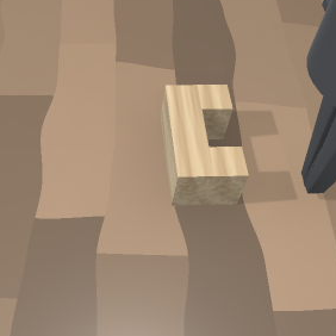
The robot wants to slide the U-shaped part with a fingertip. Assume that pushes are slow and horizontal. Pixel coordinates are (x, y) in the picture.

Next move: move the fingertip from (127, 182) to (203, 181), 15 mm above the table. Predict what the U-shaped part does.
It slides, and turns counterclockwise by about 30° (seen from above).
